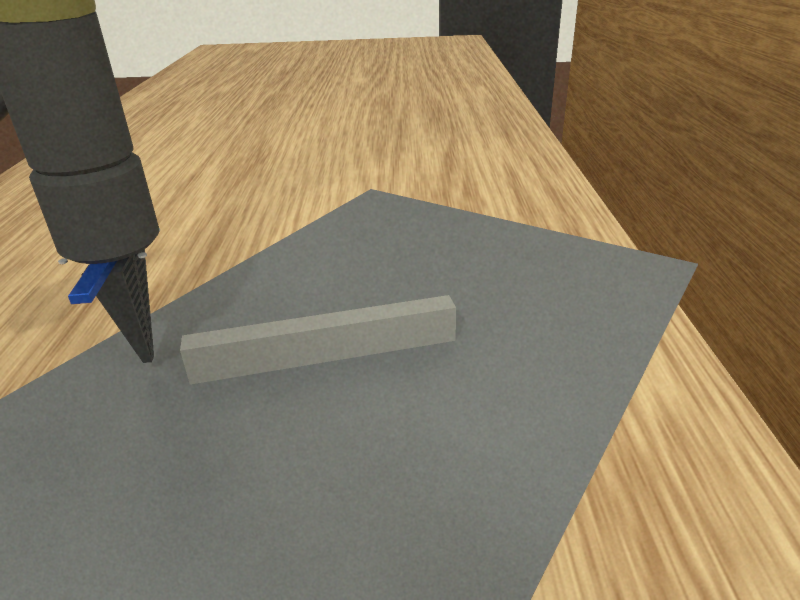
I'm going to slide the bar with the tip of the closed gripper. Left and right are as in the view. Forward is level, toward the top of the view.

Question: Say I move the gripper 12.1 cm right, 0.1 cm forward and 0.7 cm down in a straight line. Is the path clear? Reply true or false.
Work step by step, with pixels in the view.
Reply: Path of the gripper's tip: (148, 359) to (326, 361)
Height above the table: 0.9 cm to 0.2 cm
After 2.2 cm, a finger hits the bar at (182, 335).
Answer: false
